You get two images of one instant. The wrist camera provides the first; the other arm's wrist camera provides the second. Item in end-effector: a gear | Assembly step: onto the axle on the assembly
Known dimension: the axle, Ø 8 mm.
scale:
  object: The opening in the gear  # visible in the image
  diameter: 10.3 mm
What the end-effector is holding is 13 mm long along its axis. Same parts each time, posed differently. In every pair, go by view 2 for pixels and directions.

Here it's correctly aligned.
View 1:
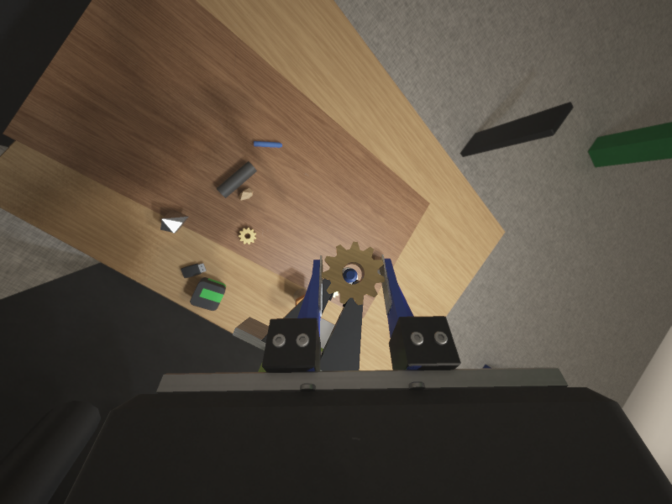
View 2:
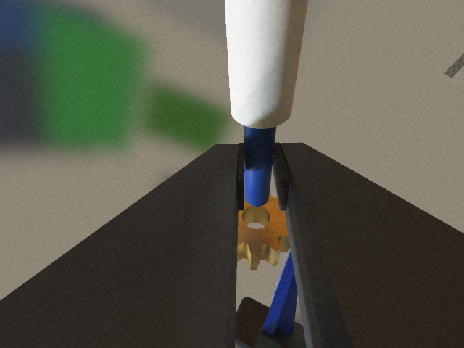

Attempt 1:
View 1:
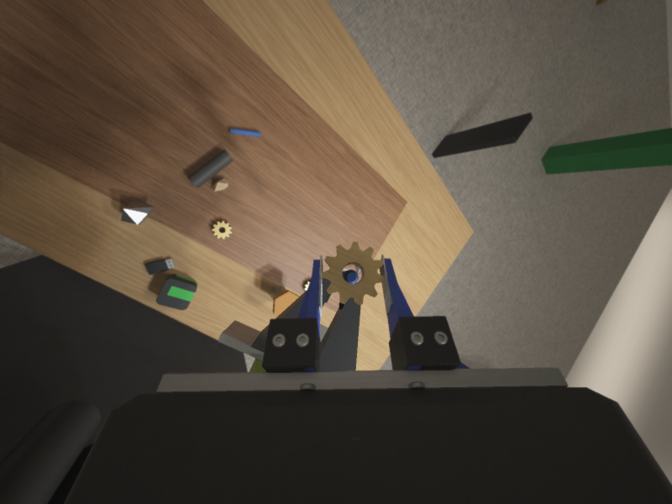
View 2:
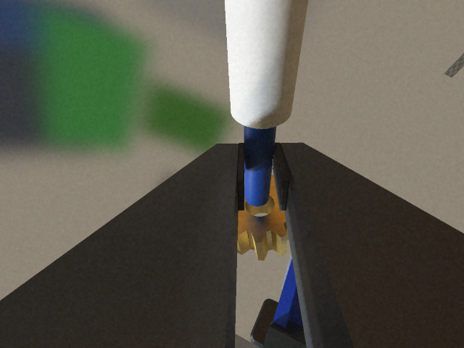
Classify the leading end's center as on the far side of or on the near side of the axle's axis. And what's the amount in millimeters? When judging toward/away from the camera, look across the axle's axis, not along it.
Far side, 1.0 mm
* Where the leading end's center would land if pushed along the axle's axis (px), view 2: [260, 197]
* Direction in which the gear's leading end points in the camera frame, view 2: [-0.16, -0.69, -0.71]
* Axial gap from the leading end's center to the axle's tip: 4.0 mm
